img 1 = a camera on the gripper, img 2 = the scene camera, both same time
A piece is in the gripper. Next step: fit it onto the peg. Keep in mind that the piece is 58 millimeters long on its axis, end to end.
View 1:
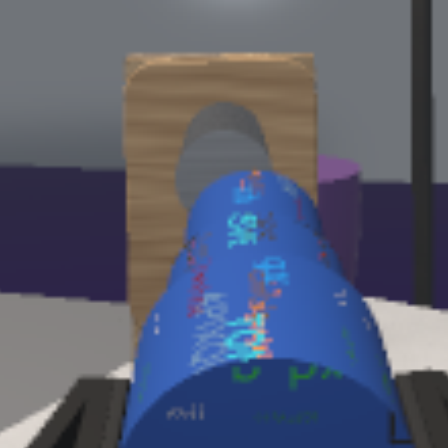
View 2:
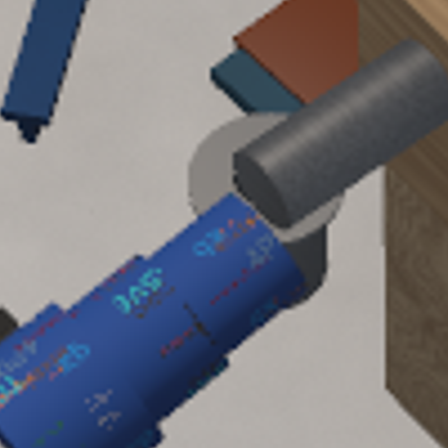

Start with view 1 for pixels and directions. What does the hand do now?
Swing the piece's tail end 11 degrees toward the top of the picture, pivoting on its leading end. Shift the piece 0.005 m to the left and 0.008 m toward the top of the picture. Then push it straight on.
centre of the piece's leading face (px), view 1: [253, 232]
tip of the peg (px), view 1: [224, 179]
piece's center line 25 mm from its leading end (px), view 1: [258, 315]
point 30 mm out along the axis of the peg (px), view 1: [224, 226]
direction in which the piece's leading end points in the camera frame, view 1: [-0.01, -0.25, 0.97]
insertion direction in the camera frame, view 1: [-0.02, -0.05, 1.00]
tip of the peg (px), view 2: [261, 191]
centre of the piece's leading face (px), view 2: [268, 241]
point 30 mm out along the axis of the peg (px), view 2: [123, 283]
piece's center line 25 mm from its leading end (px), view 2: [158, 330]
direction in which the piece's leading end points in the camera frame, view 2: [0.76, -0.63, 0.17]
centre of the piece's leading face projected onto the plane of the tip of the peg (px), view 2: [278, 234]
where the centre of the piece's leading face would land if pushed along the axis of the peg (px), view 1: [253, 228]
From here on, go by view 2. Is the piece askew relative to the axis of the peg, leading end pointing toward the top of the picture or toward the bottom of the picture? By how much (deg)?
5 degrees up
